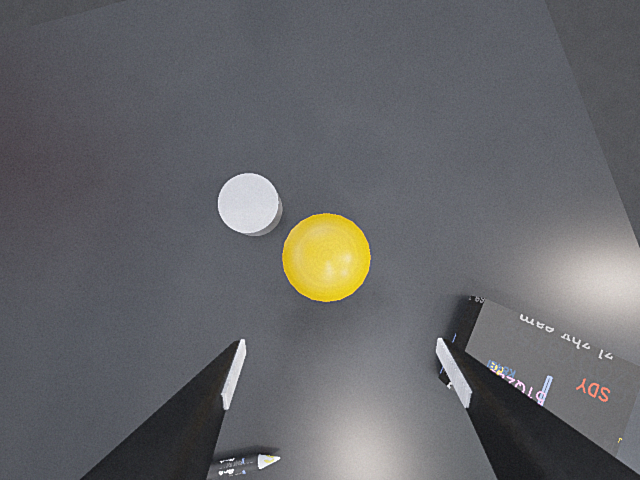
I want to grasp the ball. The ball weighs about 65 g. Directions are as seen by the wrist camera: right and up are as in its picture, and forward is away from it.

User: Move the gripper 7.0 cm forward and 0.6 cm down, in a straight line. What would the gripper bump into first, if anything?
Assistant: Nothing

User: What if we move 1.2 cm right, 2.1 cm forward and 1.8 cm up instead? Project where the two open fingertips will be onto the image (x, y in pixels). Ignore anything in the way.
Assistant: (284, 289) and (445, 287)

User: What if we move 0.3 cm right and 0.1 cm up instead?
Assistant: (254, 343) and (445, 342)

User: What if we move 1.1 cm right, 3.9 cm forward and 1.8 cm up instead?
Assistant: (287, 283) and (429, 282)
